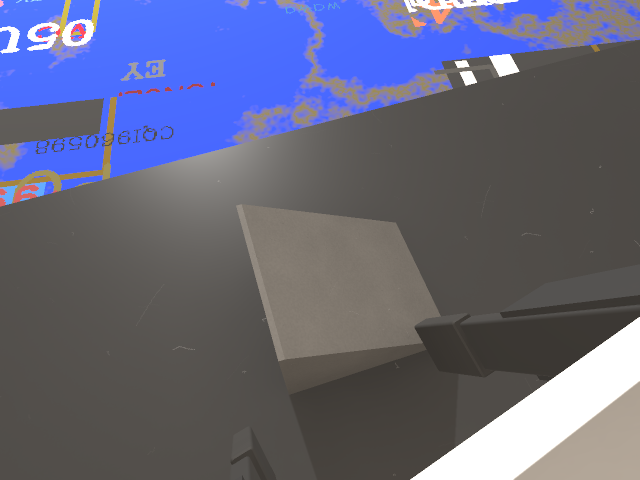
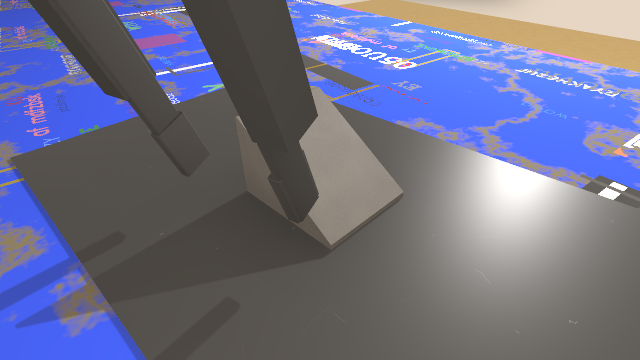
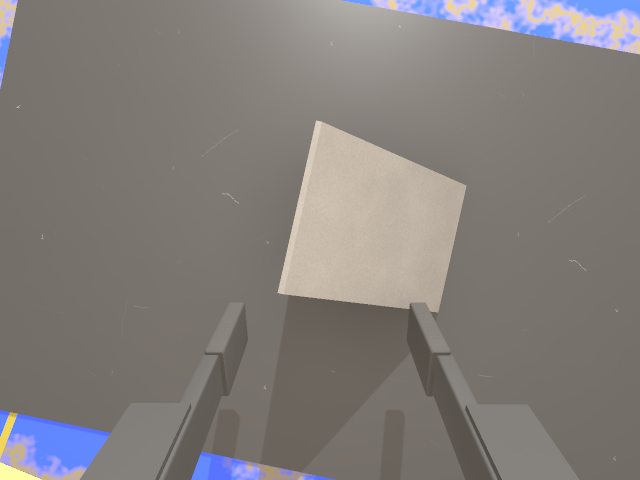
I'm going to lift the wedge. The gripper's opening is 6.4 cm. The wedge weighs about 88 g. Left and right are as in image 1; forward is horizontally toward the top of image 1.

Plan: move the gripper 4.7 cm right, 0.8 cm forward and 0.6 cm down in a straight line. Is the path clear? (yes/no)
yes
